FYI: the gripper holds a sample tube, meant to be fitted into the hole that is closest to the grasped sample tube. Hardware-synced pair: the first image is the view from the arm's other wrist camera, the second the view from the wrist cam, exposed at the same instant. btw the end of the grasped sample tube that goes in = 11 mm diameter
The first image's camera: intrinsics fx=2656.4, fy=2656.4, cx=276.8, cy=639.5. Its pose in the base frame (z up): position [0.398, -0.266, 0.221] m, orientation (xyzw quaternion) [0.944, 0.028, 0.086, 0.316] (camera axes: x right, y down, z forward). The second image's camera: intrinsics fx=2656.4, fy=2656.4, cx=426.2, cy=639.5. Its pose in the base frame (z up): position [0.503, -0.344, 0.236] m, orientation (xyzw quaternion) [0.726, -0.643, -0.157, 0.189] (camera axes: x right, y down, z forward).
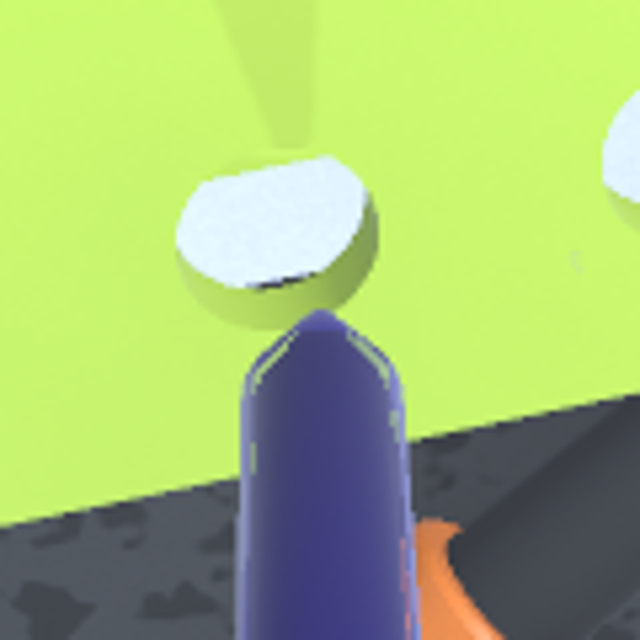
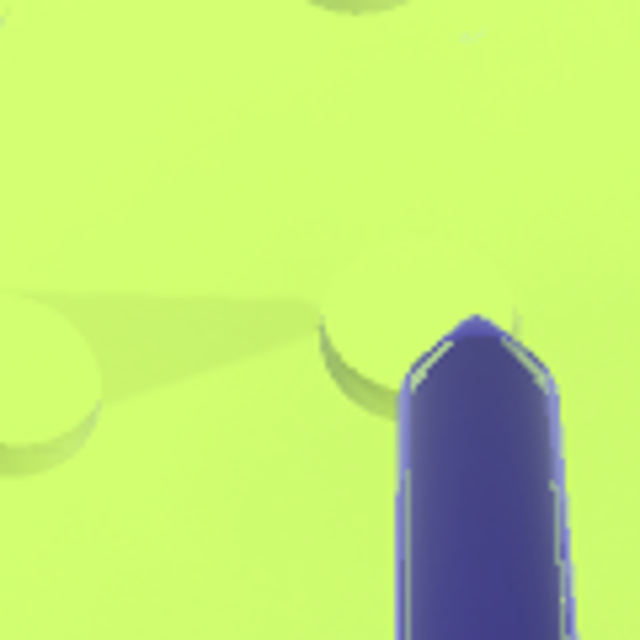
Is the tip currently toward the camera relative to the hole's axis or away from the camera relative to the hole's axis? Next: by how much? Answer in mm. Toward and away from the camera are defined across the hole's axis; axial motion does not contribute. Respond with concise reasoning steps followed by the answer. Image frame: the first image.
The first image: tip at (320, 326), hole at (278, 241)
The second image: tip at (476, 332), hole at (419, 331)
Let g be the gap along the axis, d the offset away from the first image's camera, and s the offset to the right in the first image
s ≈ 1.1 mm
In the first image it looks 6.5 mm out along the axis: 0.5 g + 0.87 d - 0.01 s = 6.5
In the second image it looks 4.0 mm across the axis (right is positive): 0.98 d - 0.21 s = 4.0
Solving: g = 5.5 mm, d = 4.3 mm
=> 4.3 mm away
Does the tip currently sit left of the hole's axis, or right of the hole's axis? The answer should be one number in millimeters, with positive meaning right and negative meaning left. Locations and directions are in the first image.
1.1
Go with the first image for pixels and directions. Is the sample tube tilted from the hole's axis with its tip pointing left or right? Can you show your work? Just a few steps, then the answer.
Tip at (320, 326)
30 mm back along its center line: (326, 573)
If it were straight, that would be at (396, 575)
The difference has a component of 66.3 px left
At about 16.29 px/mm, that's 66.3 / 16.29 = 4.1 mm
Its back end leans asin(4.1 / 30) = 8° that way, so its tip points right
=> right
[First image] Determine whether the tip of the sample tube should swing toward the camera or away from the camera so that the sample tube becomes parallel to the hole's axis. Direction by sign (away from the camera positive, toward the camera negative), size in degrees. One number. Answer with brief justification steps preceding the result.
If it were straight, the sample tube would be seen about 32° from end-on
It's seen about 30° from end-on
Its back end leans 32 - 30 = 2° toward the camera, so its tip points away from the camera
=> -2
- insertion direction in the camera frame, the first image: [-0.14, -0.60, 0.79]
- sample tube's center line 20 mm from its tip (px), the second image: (481, 489)
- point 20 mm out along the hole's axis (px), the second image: (423, 445)
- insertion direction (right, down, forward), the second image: [-0.02, -0.48, 0.88]
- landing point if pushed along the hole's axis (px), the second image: (473, 303)
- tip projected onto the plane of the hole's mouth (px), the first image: (308, 287)
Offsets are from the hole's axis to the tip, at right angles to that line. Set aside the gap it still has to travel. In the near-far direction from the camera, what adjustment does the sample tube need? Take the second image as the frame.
Move it farther from the camera.
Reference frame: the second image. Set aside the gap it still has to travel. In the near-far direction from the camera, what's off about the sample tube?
It's too near the camera.
